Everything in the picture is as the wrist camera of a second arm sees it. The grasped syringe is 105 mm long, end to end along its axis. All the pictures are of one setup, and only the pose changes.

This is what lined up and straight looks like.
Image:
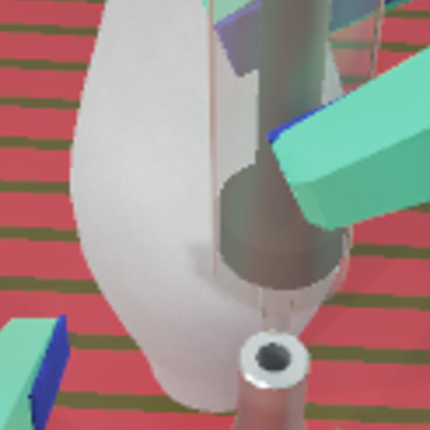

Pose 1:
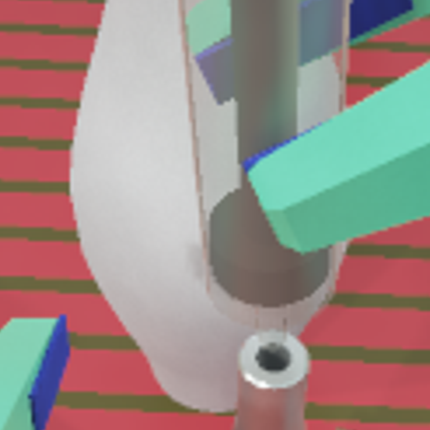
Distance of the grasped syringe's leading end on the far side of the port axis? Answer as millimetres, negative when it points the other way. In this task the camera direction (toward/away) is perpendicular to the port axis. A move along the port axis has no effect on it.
1.5
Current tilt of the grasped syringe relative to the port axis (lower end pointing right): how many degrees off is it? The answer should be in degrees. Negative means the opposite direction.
3
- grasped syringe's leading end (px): (272, 340)
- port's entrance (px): (273, 357)
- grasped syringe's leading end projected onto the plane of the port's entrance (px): (271, 348)

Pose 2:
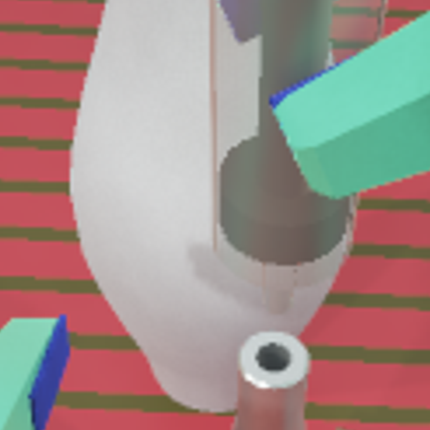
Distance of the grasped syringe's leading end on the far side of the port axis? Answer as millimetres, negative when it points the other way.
-0.1
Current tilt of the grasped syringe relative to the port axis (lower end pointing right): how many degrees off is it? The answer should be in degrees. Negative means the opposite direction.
0
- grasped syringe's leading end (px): (277, 303)
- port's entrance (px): (273, 357)
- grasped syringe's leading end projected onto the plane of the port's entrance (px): (273, 358)

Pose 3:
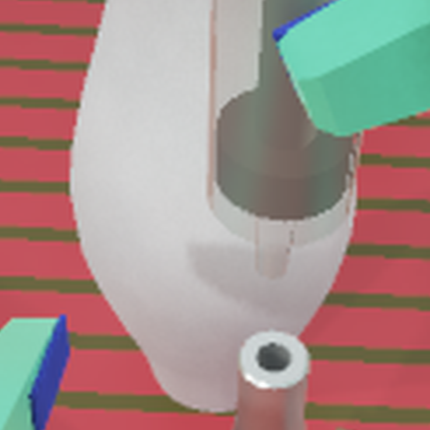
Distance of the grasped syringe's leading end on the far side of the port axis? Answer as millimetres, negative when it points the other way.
1.0
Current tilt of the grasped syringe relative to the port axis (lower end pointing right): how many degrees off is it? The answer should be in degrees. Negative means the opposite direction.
-2
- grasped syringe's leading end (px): (271, 268)
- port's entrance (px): (273, 357)
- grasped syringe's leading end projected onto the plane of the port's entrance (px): (267, 351)

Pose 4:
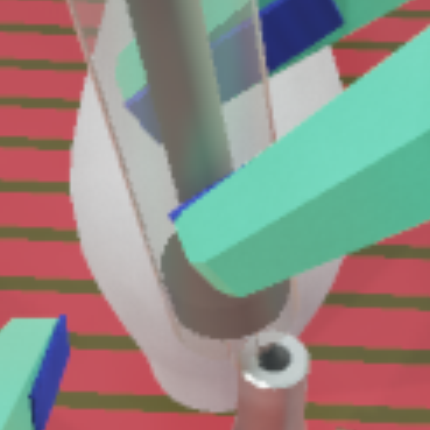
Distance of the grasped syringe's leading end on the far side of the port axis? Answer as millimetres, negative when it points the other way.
-1.2
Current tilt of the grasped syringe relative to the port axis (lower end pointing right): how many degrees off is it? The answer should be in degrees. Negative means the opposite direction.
8
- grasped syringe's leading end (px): (246, 361)
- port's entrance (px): (273, 357)
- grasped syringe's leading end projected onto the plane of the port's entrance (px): (246, 363)

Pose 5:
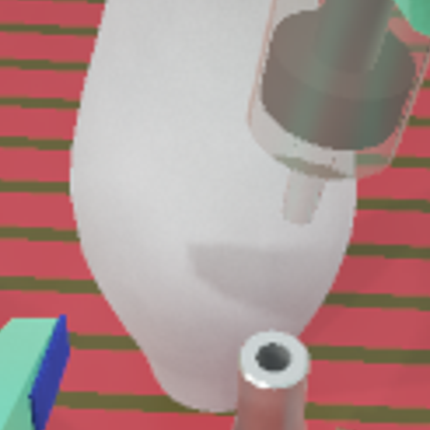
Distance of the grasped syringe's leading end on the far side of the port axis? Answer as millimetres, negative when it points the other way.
0.7
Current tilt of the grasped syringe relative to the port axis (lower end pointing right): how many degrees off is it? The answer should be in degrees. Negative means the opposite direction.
-9
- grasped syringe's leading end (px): (296, 213)
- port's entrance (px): (273, 357)
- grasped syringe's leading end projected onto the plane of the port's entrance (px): (286, 354)

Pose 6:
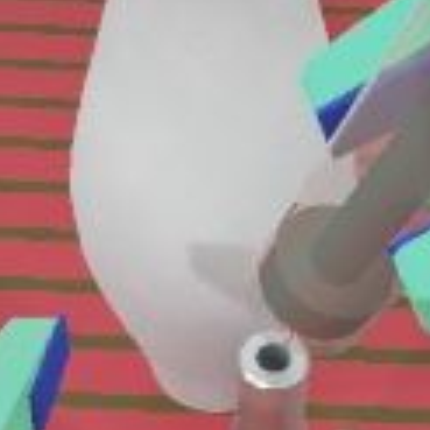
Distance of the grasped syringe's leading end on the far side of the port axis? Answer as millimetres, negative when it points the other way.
1.1
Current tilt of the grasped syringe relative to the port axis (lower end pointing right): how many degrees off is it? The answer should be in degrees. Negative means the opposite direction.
-17
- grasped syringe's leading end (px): (275, 335)
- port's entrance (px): (273, 357)
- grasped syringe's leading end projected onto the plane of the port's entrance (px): (274, 350)
